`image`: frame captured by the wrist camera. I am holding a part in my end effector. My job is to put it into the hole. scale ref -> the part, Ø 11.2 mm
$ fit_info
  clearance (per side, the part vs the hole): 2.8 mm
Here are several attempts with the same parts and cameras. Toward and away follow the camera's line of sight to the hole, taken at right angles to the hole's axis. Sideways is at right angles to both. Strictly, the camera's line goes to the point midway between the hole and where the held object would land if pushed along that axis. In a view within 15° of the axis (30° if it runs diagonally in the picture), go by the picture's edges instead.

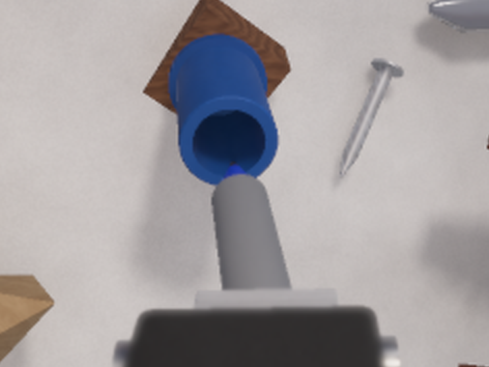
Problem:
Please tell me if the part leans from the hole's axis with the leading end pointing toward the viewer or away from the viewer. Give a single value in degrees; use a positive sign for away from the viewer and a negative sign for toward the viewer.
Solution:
0
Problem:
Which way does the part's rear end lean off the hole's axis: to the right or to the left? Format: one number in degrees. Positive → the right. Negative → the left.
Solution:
0
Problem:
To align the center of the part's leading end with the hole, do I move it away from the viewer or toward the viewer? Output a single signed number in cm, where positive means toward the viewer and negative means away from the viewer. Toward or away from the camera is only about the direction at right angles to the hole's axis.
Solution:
0.00
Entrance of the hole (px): [229, 143]
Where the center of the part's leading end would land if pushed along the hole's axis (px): [229, 143]

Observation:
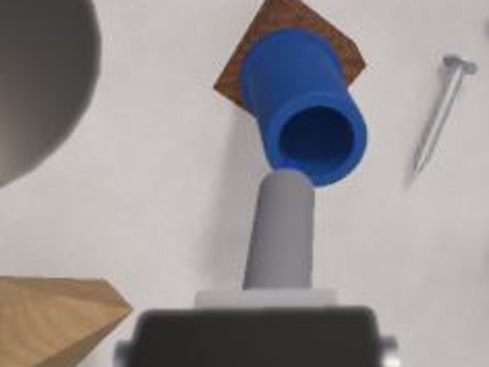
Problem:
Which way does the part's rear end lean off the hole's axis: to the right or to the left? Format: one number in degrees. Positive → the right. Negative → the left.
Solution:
-10
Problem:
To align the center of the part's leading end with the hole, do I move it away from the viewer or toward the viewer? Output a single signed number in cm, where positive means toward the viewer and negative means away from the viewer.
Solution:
0.08
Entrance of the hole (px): [316, 142]
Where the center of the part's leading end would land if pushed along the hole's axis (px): [289, 155]

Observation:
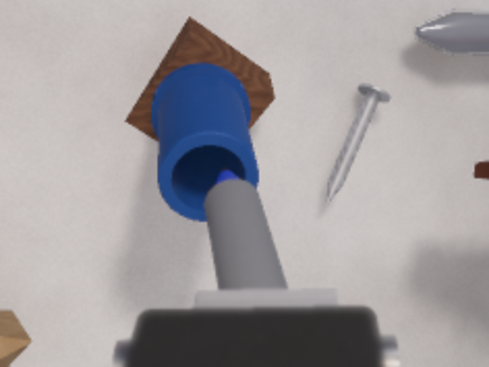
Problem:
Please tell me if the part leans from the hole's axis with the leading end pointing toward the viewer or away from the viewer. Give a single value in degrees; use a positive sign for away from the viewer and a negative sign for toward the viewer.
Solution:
1
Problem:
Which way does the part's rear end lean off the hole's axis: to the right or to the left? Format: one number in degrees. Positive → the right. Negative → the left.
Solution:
2
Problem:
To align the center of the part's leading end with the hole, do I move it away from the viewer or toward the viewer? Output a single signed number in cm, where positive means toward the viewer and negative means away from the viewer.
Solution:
-0.50
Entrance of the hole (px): [208, 178]
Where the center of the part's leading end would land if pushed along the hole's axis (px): [222, 156]

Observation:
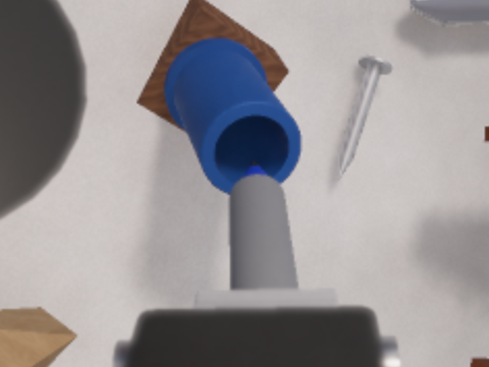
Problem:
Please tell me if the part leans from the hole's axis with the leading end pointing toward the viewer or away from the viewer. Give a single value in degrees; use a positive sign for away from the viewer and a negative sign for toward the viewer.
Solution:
5
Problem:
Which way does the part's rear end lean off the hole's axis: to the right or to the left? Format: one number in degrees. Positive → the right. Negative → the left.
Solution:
-11
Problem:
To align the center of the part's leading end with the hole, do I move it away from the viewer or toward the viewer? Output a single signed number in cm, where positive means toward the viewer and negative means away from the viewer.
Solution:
0.22
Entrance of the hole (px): [252, 151]
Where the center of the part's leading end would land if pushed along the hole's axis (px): [252, 161]

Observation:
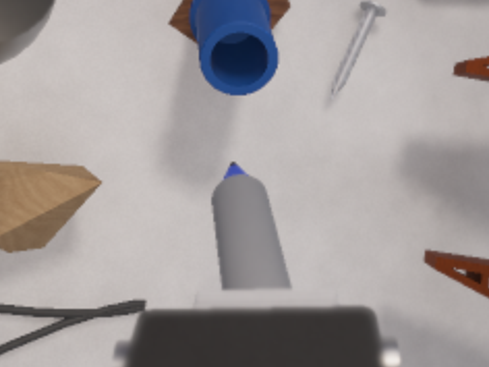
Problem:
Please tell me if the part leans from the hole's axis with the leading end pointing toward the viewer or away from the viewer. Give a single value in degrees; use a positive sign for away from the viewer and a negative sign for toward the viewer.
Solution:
3
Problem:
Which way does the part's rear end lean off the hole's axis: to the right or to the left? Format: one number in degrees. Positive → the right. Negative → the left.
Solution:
1
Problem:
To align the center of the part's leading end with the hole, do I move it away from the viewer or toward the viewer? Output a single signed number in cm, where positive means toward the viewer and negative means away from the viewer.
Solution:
-0.11
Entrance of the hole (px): [239, 60]
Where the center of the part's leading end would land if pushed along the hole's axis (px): [217, 60]
